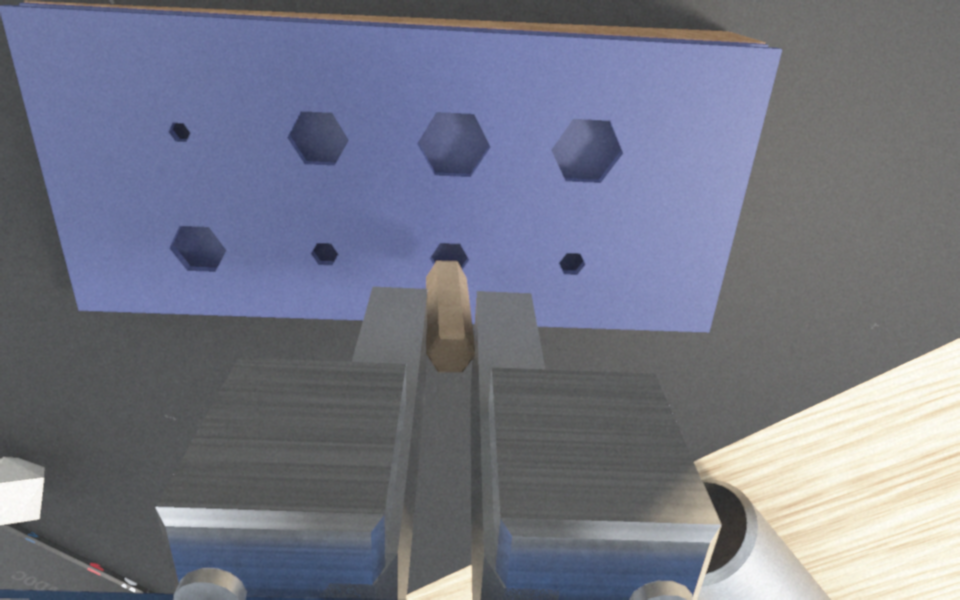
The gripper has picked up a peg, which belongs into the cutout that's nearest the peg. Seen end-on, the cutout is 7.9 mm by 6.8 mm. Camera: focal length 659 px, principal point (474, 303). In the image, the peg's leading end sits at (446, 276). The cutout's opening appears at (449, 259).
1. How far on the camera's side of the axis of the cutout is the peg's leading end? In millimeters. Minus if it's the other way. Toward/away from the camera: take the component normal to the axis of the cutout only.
0
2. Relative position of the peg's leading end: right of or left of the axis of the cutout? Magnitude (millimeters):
left, 1 mm
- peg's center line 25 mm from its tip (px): (450, 345)
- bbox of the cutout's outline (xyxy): [430, 242, 468, 274]
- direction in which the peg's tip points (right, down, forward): [-0.07, -0.45, 0.89]
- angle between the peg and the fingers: 3.5°
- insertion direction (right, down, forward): [-0.02, -0.47, 0.88]
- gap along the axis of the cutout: 9 mm
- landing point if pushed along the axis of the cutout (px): (446, 257)
